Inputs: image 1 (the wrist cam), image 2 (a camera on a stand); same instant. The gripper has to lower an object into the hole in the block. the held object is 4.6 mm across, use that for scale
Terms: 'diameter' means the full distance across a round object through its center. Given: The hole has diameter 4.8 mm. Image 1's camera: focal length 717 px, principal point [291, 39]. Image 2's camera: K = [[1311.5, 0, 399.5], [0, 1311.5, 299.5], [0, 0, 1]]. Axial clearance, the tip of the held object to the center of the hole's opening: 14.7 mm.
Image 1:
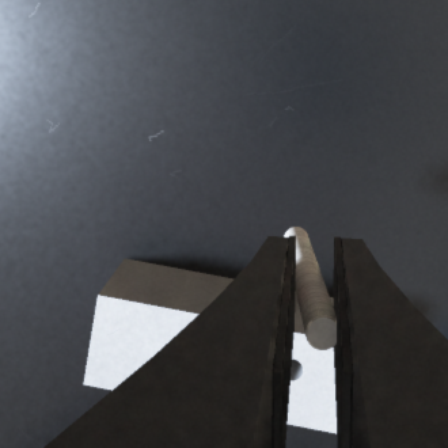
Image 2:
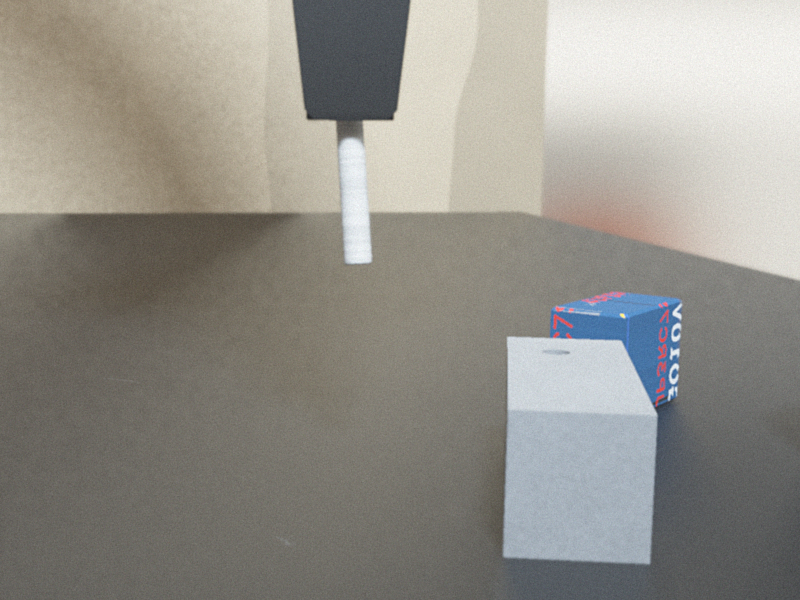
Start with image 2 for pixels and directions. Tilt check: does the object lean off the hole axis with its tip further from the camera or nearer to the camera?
Nearer
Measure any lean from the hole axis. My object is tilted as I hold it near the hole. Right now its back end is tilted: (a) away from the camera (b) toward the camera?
a
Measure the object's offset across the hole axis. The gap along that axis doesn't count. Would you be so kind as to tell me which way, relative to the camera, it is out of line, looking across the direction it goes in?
Toward the camera
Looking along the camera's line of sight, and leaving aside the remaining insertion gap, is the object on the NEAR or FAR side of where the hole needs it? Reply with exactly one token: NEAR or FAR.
NEAR
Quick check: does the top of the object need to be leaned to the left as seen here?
No.
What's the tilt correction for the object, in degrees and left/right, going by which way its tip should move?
5° left
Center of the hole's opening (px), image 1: [291, 369]
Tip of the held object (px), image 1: [296, 238]
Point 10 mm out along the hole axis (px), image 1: [289, 396]
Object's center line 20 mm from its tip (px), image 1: [305, 271]
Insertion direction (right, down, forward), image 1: [0.04, -0.07, 1.00]
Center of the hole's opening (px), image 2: [556, 352]
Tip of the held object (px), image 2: [358, 264]
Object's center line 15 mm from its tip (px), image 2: [352, 174]
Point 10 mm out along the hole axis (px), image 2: [558, 294]
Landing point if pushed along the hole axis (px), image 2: [356, 350]
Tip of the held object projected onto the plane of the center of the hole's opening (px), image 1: [298, 214]
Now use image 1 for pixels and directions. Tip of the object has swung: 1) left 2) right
1
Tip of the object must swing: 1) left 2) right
2
